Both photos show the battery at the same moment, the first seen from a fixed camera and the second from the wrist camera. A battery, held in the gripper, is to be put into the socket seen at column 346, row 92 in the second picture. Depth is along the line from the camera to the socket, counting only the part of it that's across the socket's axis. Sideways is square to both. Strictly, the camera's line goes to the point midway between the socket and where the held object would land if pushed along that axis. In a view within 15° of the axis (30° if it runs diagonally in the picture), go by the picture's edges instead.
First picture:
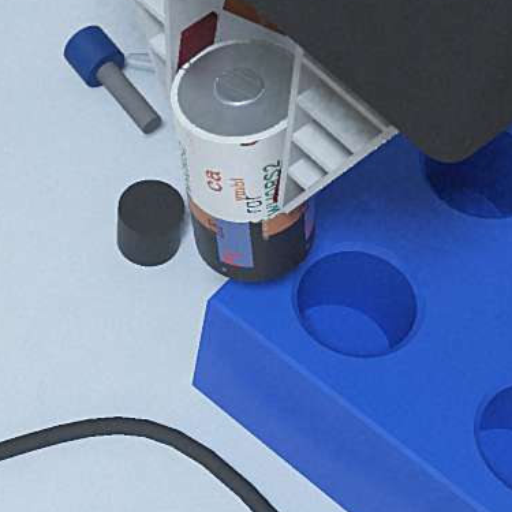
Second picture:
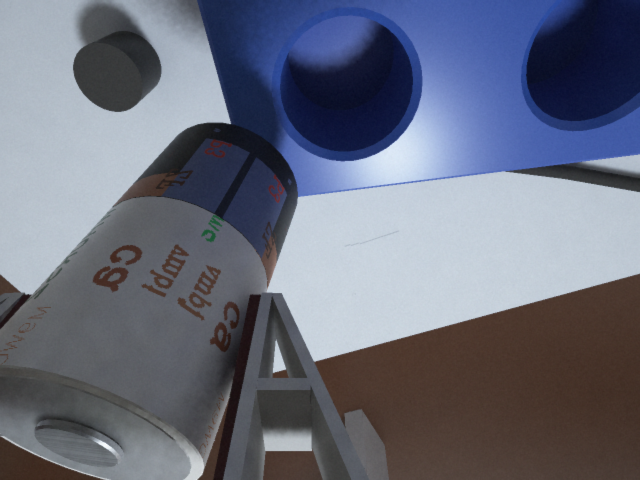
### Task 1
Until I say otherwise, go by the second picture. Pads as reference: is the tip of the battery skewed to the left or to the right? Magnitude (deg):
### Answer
Right, 10 degrees
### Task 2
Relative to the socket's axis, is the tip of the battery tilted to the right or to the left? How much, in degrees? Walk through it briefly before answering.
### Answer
Tip at (231, 185)
50 mm back along its center line: (125, 366)
If it were straight, that would be at (172, 353)
The difference has a component of 51.5 px to the left
At about 6.97 px/mm, that's 51.5 / 6.97 = 7.4 mm
Its back end leans asin(7.4 / 50) = 9° that way, so its tip points to the right
=> Right, 9 degrees
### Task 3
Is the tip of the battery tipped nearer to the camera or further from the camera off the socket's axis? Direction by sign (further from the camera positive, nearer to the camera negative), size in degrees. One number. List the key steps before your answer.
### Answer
Tip at (231, 185)
50 mm back along its center line: (125, 366)
If it were straight, that would be at (172, 353)
The difference has a component of 23.9 px further from the camera
At about 4.26 px/mm, that's 23.9 / 4.26 = 5.6 mm
Its back end leans asin(5.6 / 50) = 6° that way, so its tip points nearer to the camera
=> -6
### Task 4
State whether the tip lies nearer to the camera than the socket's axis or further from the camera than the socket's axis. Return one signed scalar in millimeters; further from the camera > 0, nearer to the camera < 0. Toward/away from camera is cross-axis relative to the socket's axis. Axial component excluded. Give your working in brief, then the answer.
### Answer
The second picture: tip at (231, 185), socket at (346, 92)
The first picture: tip at (254, 233), socket at (358, 298)
Let g be the gap along the axis, d the offset away from the second picture's camera, and s the offset to the right in the second picture
s ≈ -24.7 mm
In the second picture it looks 15.5 mm out along the axis: 0.29 g + 0.89 d + 0.36 s = 15.5
In the first picture it looks 6.7 mm out along the axis: 0.5 g - 0.69 d - 0.51 s = 6.7
Solving: g = 18.0 mm, d = 21.6 mm
=> 21.6
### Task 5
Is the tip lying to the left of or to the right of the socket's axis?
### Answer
Left
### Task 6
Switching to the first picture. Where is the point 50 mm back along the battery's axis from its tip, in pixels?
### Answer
(242, 118)
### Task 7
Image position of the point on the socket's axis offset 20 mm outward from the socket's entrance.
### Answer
(372, 264)
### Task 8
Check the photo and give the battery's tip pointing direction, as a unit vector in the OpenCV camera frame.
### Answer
[0.23, 0.54, 0.81]
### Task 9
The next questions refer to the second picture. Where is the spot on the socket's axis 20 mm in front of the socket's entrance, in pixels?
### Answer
(351, 120)
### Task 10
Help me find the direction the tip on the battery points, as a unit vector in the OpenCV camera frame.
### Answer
[0.17, -0.65, 0.74]
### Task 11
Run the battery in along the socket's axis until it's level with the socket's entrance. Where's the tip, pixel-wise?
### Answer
(242, 154)
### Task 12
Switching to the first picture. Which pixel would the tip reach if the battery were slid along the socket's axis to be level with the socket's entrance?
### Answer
(246, 264)
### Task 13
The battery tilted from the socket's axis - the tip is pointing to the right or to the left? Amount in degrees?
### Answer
Right, 11 degrees
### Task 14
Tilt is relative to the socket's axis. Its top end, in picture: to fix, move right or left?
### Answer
right
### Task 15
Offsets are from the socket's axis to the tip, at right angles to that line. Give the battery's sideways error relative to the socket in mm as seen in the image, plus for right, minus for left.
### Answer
-32.8 mm
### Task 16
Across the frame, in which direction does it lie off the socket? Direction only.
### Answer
left
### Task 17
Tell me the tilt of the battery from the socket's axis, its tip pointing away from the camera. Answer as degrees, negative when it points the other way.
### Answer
-1
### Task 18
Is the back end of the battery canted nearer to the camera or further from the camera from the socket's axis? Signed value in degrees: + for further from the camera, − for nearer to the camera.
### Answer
1
